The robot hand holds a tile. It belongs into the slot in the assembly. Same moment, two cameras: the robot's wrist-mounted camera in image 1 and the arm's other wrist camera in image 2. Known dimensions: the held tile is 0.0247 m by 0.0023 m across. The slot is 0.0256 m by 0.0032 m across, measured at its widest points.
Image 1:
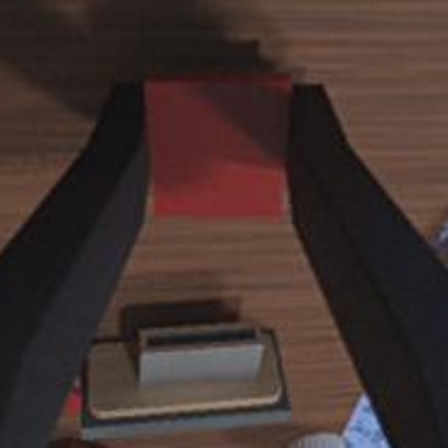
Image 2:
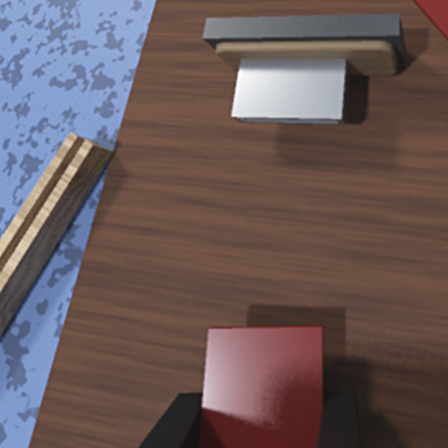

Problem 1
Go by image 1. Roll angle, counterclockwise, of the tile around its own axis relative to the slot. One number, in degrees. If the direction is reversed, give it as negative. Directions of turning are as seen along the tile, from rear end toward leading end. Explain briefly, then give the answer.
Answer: Across its leading end, its midline runs from (155,212) to (280,213)
Matched to the slot, that would run from (155,219) to (279,206)
So it's rolled about 8° clockwise
Final answer: -8

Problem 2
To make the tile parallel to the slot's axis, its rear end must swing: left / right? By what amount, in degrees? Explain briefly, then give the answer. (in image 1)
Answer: Leading end at (217,213)
30 mm back along its center line: (218,106)
If it were straight, that would be at (233,105)
The difference has a component of 15.2 px left
At about 5.76 px/mm, that's 15.2 / 5.76 = 2.6 mm
Its rear end leans asin(2.6 / 30) = 5° that way, so its leading end points right
Final answer: 5° right

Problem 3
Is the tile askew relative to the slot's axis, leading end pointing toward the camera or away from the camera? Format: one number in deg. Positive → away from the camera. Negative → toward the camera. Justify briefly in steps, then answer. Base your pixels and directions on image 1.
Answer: Leading end at (217,213)
30 mm back along its center line: (218,106)
If it were straight, that would be at (233,105)
The difference has a component of 2.6 px toward the camera
At about 4.09 px/mm, that's 2.6 / 4.09 = 0.6 mm
Its rear end leans asin(0.6 / 30) = 1° that way, so its leading end points away from the camera
Final answer: 1

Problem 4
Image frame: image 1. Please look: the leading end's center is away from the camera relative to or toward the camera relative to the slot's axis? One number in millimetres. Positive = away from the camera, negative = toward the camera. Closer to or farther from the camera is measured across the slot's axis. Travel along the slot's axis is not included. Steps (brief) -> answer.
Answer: Image 1: leading end at (217,213), slot at (201,337)
Image 2: leading end at (266,326), slot at (288,121)
Let g be the gap along the axis, d the offset away from image 1's camera, and s the offset to the right in image 1
s ≈ -0.4 mm
In image 1 it looks 23.7 mm out along the axis: 0.51 g + 0.86 d = 23.7
In image 2 it looks 44.7 mm out along the axis: 0.97 g + 0.24 d + 0.02 s = 44.7
Solving: g = 46.0 mm, d = 0.3 mm
Final answer: 0.3

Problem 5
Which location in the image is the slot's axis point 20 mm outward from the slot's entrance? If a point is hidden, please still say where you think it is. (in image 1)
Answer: (208,288)

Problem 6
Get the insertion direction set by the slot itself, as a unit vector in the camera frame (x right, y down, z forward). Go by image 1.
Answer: [-0.09, 0.71, 0.70]

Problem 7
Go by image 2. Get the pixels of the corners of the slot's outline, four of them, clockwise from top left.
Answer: (239,118), (336,120), (339,123), (243,121)

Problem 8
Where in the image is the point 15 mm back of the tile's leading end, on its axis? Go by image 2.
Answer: (262,409)

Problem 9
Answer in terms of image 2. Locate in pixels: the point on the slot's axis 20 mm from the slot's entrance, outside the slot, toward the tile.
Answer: (279,202)

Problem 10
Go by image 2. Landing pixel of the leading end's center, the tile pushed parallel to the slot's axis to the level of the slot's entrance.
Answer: (290,121)

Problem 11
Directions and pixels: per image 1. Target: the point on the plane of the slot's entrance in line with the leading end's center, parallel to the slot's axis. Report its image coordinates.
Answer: (199,336)

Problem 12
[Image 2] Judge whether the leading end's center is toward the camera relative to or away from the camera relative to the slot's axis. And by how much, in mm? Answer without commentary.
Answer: 0.0 mm
